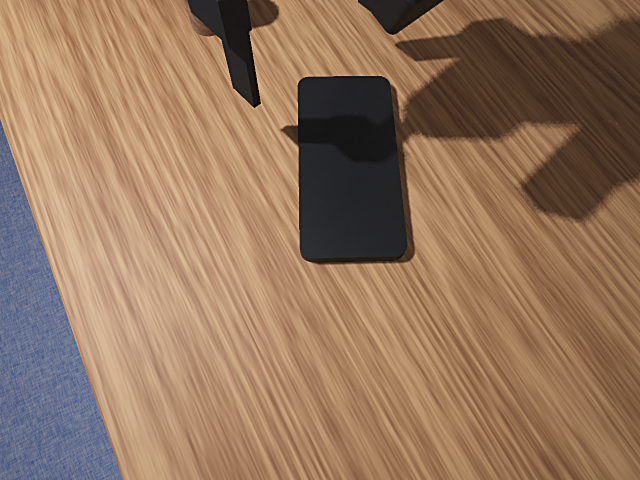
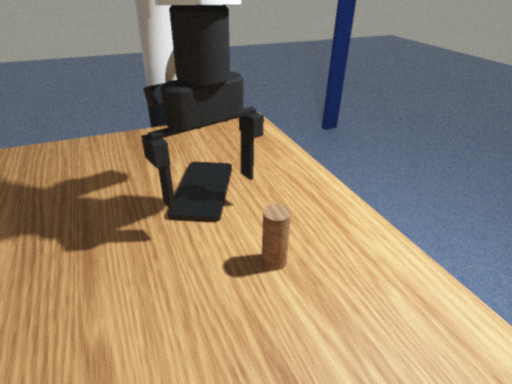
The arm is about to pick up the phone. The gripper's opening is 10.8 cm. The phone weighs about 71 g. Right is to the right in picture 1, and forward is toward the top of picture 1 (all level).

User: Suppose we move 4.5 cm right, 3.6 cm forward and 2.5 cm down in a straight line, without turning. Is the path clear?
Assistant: Yes
